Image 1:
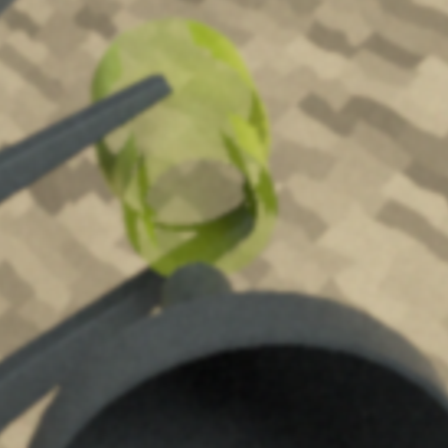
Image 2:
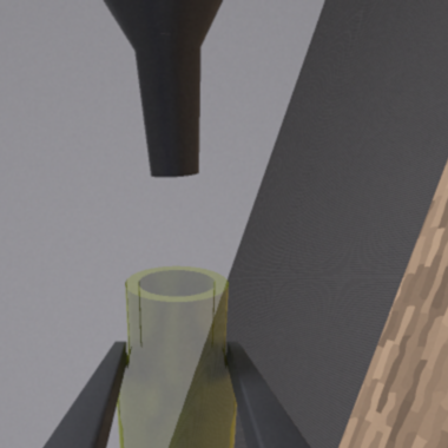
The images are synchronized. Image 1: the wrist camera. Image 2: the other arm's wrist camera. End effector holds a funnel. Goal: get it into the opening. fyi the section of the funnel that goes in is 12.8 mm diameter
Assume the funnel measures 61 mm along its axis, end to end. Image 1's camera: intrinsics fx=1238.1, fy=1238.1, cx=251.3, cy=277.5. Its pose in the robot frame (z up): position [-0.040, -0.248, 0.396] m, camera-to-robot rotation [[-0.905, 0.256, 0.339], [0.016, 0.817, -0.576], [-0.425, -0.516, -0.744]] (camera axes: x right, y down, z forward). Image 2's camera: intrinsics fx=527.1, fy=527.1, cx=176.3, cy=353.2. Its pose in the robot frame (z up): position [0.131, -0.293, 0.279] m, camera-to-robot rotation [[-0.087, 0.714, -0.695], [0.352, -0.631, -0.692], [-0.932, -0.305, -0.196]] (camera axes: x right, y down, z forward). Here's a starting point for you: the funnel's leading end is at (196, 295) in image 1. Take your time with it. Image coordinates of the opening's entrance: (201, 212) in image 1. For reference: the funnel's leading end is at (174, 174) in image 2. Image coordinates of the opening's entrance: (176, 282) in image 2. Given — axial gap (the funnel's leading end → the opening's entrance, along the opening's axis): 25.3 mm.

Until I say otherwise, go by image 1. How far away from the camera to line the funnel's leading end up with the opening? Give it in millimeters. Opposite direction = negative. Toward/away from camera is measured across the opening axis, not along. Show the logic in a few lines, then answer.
Image 1: tip at (196, 295), opening at (201, 212)
Image 2: tip at (174, 174), opening at (176, 282)
Let g be the gap along the axis, d the offset away from image 1's camera, and s the offset to the right in image 1
s ≈ -3.5 mm
In image 1 it looks 11.2 mm out along the axis: 0.42 g + 0.91 d + 0.02 s = 11.2
In image 2 it looks 22.6 mm out along the axis: 0.94 g - 0.11 d + 0.32 s = 22.6
Solving: g = 25.3 mm, d = 0.7 mm
So: -0.7
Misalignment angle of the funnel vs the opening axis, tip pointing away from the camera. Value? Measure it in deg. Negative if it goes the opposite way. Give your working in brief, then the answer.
If it were straight, the funnel would be seen about 29° from end-on
It's seen about 25° from end-on
Its tail end leans 29 - 25 = 4° nearer to the camera, so its tip points further from the camera
So: 4
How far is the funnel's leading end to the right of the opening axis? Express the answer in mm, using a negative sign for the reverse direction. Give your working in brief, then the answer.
Tip at (196, 295), opening at (201, 212)
Gap along the axis ≈ 25.3 mm
Pushed straight in, it lands at (180, 221)
Its miss has a component of 22.0 px to the left
Scale that way ≈ 6.34 px/mm
Offset = 22.0 / 6.34 = 3.5 mm
So: -3.5
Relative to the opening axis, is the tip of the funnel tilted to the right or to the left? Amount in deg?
1 degree left
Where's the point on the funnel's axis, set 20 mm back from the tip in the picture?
(213, 360)
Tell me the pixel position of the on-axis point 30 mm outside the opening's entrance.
(224, 301)
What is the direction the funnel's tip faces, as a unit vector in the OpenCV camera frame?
[-0.14, -0.39, 0.91]
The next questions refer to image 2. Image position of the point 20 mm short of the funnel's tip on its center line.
(168, 66)
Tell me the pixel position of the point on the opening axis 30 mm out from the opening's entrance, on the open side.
(176, 148)
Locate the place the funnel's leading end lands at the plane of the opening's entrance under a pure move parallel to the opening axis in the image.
(175, 287)
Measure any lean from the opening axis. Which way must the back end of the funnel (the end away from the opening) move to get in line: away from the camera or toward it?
Toward it
